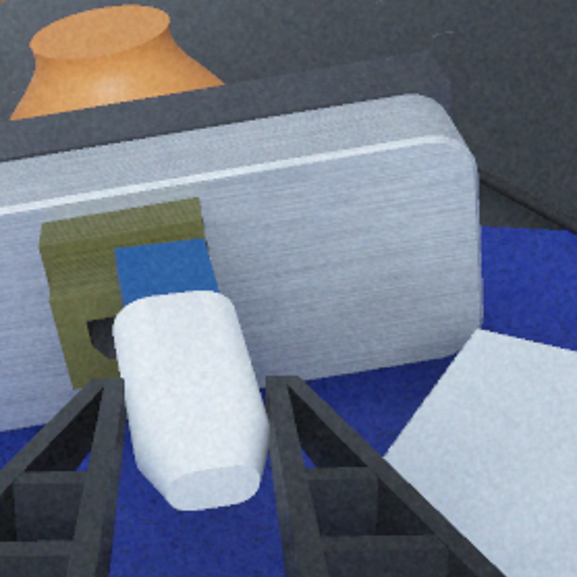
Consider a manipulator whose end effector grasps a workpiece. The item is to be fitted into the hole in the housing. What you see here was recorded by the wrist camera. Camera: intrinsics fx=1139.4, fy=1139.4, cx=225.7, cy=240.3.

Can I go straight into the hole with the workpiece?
No. Tilt the workpiece's tail end 7° left and 9° toward the camera, pivoting on its tip. Turn it 8° counterclockwise, as seen from its tail end. Shift the workpiece 4 mm left and 18 mm away from the camera. Then slide it straight in.

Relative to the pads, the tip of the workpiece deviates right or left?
left
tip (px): [159, 261]
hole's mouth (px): [133, 334]
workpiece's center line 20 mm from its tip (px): [183, 362]
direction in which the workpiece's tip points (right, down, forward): [-0.19, -0.62, 0.76]
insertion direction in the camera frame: [-0.08, -0.50, 0.86]
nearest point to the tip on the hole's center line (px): [133, 370]
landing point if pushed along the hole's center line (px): [158, 229]
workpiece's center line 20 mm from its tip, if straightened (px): [164, 345]
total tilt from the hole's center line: 11°
